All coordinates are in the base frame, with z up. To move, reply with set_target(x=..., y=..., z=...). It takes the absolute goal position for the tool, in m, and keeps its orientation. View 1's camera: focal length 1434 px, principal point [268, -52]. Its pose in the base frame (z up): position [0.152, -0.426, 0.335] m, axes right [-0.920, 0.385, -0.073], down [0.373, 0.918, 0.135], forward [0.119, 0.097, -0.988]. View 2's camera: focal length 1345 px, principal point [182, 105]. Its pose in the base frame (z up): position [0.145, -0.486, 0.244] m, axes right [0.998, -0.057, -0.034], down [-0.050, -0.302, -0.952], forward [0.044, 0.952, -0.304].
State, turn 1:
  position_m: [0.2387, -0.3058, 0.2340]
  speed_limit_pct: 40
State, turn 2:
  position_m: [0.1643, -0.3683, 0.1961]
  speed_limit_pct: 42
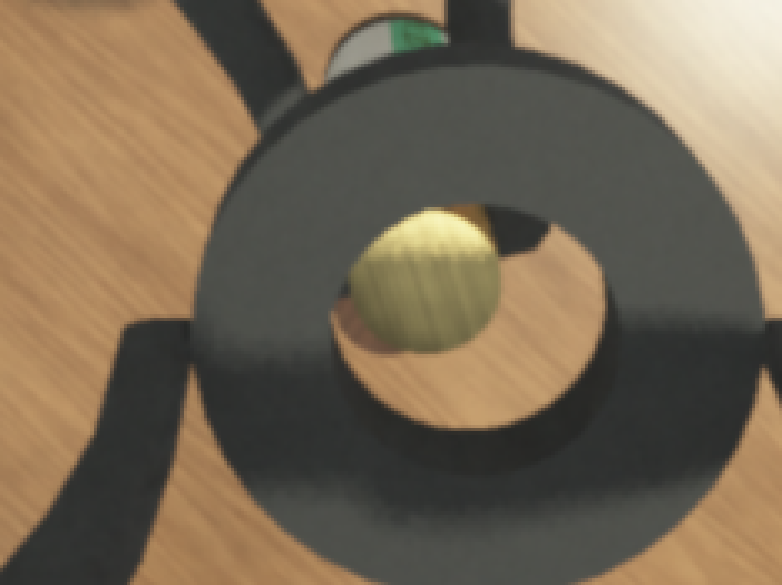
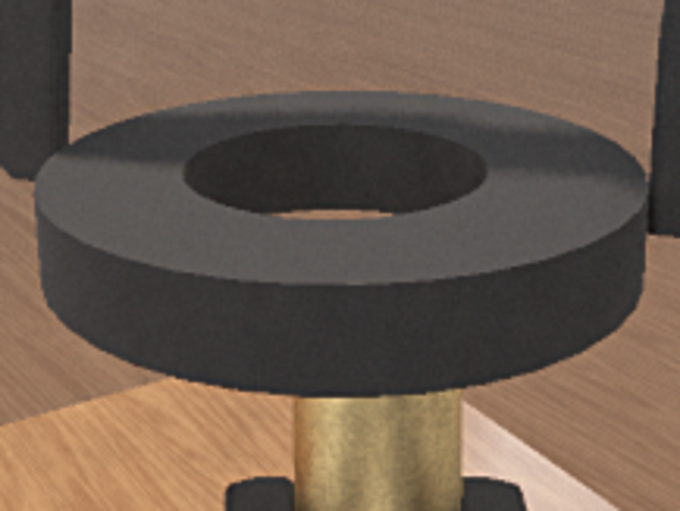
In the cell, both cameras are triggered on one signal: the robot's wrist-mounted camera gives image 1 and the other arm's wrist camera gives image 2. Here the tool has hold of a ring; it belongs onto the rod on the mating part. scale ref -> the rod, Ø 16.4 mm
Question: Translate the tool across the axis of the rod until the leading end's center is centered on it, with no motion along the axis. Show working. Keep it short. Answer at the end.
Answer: Now at [0.1643, -0.3683, 0.1961]
Move by [0.0037, -0.0013, 0.0001]
x: 0.1643 + 0.0037 = 0.1680
y: -0.3683 - 0.0013 = -0.3696
z: 0.1961 + 0.0001 = 0.1962
=> set_target(x=0.1680, y=-0.3696, z=0.1962)

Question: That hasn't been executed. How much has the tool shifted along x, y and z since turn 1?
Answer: [-0.0744, -0.0625, -0.0379]

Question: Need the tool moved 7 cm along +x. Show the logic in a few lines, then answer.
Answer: Now at [0.1643, -0.3683, 0.1961]
Move by [0.0700, 0.0000, 0.0000]
x: 0.1643 + 0.0700 = 0.2343
y: -0.3683 + 0.0000 = -0.3683
z: 0.1961 + 0.0000 = 0.1961
=> set_target(x=0.2343, y=-0.3683, z=0.1961)
